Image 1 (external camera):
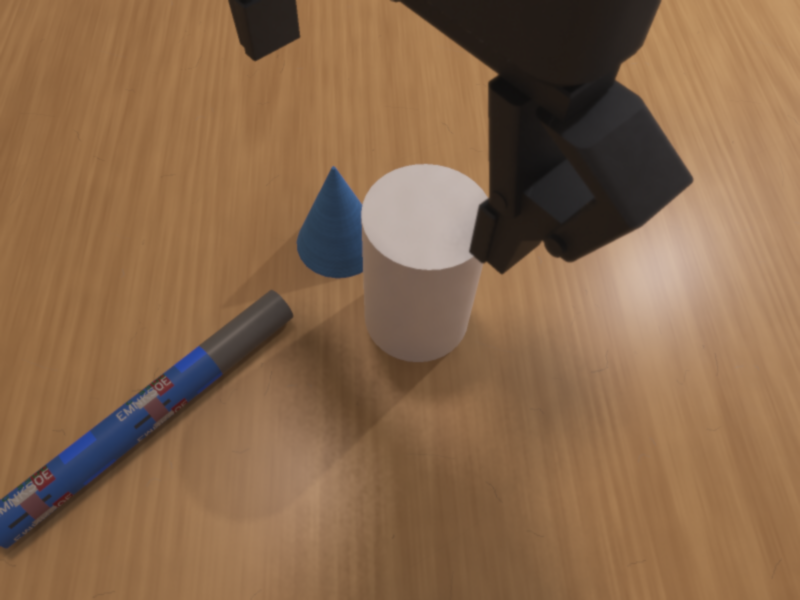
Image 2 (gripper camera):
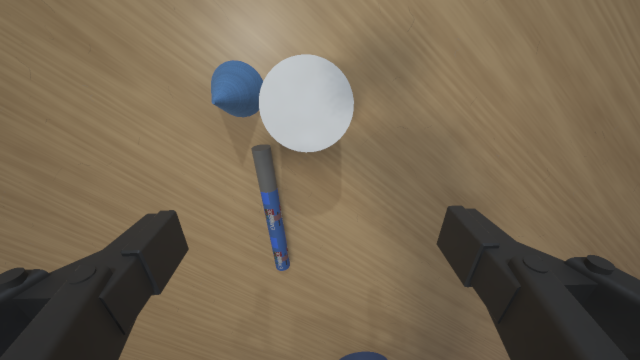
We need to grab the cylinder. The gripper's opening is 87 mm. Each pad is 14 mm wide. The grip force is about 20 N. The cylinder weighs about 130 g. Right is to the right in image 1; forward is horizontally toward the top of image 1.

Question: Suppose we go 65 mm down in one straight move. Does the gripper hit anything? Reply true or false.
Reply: false
